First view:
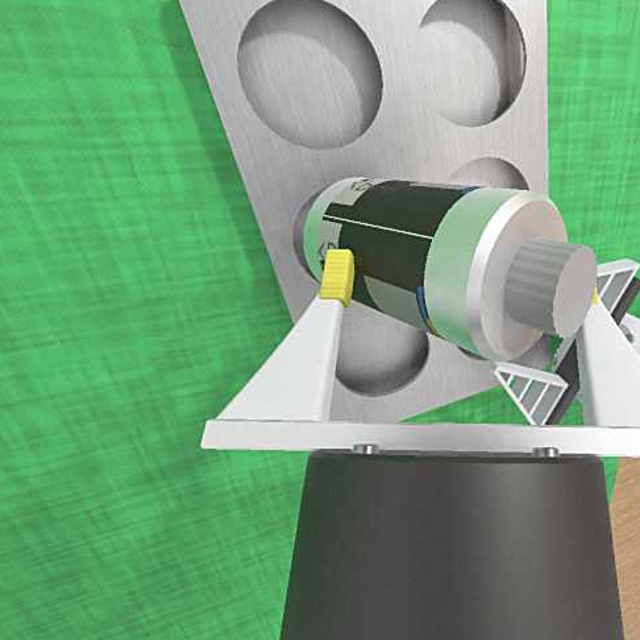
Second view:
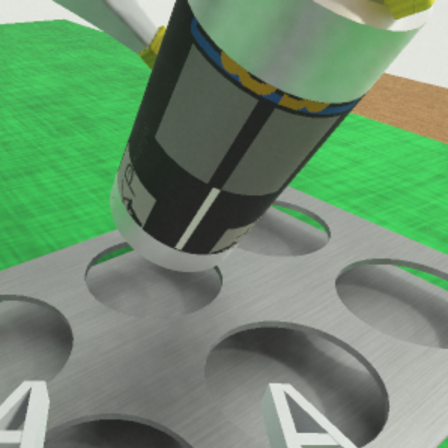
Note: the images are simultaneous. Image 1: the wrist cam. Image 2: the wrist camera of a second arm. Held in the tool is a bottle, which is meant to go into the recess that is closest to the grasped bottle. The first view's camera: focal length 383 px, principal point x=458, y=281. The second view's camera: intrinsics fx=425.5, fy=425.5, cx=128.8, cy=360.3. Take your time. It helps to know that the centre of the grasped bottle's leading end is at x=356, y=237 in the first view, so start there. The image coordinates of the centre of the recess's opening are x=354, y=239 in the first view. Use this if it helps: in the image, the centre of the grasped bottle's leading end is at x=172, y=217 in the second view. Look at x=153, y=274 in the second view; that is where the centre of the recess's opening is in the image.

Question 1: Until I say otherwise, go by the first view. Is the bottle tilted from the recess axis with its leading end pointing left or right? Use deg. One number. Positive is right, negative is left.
-27
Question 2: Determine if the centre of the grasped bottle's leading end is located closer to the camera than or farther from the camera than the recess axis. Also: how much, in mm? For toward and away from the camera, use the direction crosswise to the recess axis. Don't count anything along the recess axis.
6.5 mm closer
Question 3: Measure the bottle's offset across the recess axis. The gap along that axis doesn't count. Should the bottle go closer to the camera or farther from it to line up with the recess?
Farther
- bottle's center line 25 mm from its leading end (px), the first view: x=401, y=248
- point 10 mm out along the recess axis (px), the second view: x=154, y=248
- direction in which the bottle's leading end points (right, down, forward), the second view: [-0.28, 0.35, 0.89]
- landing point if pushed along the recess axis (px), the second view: x=168, y=268
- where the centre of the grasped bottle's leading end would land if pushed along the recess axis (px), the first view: x=351, y=224
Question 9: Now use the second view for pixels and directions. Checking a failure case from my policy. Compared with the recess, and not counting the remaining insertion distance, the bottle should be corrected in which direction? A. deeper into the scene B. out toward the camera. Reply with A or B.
B
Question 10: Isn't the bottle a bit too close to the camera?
No
